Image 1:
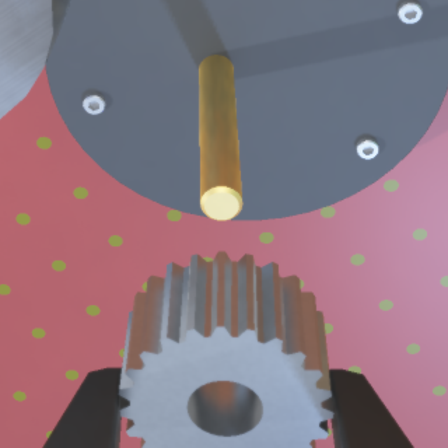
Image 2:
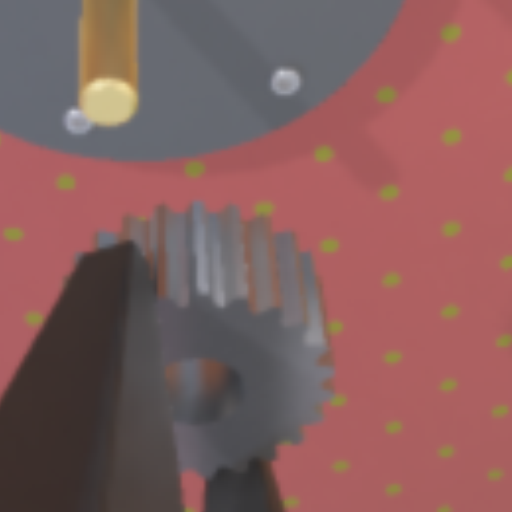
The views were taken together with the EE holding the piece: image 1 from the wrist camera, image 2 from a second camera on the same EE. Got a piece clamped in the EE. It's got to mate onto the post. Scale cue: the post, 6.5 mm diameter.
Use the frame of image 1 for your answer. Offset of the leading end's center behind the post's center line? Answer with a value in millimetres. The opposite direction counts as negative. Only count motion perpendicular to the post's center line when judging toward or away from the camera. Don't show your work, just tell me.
-8
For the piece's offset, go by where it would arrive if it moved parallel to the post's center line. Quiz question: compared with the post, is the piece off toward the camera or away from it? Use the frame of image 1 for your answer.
Toward it
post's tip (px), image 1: [221, 206]
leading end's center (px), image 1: [225, 329]
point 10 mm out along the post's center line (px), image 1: [223, 250]
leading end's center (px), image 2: [191, 298]
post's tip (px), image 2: [108, 105]
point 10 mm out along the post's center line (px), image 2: [108, 164]
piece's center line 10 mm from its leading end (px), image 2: [195, 376]
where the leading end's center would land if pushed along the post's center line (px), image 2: [177, 78]
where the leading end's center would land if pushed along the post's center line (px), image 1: [219, 160]
